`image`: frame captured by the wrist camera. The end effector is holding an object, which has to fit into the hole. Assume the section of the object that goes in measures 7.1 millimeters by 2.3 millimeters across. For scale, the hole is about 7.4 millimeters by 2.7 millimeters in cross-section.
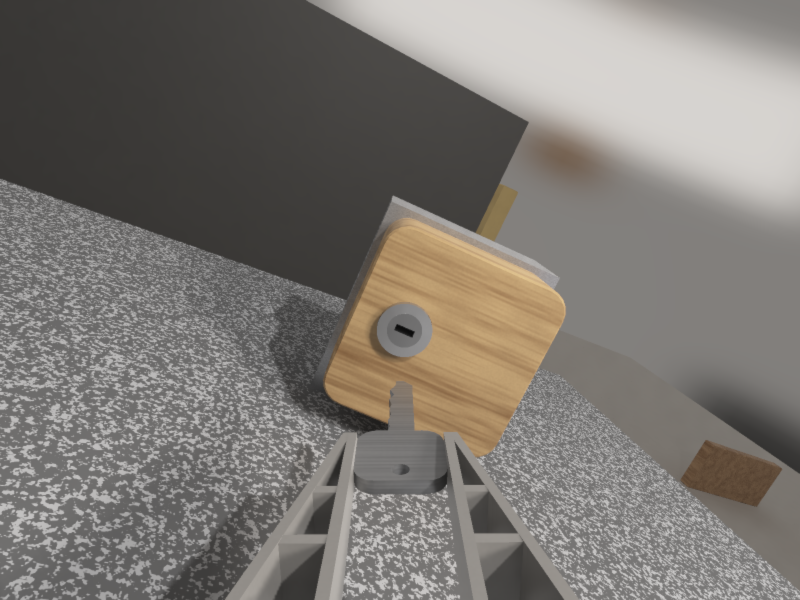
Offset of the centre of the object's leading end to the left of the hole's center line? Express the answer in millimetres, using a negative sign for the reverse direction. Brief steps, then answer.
Tip at [400, 384], hole at [404, 330]
Gap along the axis ≈ 43.4 mm
Pushed straight in, it lands at [400, 339]
Its miss has a component of 4.6 px left
Scale that way ≈ 2.7 px/mm
Offset = 4.6 / 2.7 = 1.7 mm
So: 1.7

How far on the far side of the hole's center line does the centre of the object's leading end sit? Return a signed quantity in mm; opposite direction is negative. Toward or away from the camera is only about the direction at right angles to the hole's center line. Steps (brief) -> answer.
Tip at [400, 384], hole at [404, 330]
Gap along the axis ≈ 43.4 mm
Pushed straight in, it lands at [400, 339]
Its miss has a component of 8.8 px to the far side
Scale that way ≈ 2.59 px/mm
Offset = 8.8 / 2.59 = 3.4 mm
So: 3.4

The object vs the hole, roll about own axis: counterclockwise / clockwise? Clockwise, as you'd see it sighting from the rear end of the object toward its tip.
Counterclockwise

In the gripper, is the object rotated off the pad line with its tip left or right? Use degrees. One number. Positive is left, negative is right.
0

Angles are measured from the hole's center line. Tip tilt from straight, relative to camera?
3° toward the camera.

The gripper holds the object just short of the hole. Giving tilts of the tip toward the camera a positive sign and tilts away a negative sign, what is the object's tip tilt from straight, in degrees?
+3°

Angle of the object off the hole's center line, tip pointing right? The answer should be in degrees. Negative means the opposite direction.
0

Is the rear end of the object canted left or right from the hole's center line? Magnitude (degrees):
0°
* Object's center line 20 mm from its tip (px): [400, 418]
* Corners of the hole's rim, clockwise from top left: [396, 323], [415, 331], [412, 337], [393, 330]
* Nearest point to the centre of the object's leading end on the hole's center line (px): [405, 373]
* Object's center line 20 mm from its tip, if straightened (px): [399, 414]
